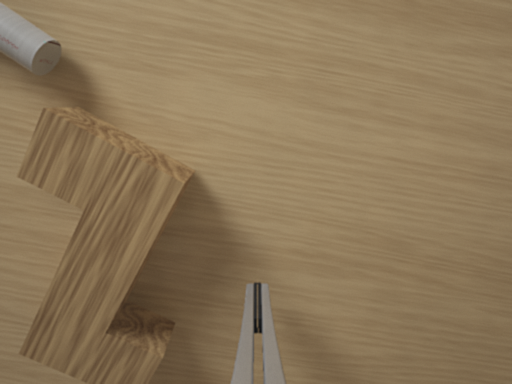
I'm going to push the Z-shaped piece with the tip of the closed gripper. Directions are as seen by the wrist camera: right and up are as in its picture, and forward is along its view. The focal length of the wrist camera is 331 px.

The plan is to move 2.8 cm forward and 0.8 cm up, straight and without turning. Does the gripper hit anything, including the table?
Yes

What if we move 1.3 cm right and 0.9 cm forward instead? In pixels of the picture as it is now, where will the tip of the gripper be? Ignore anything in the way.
[284, 283]
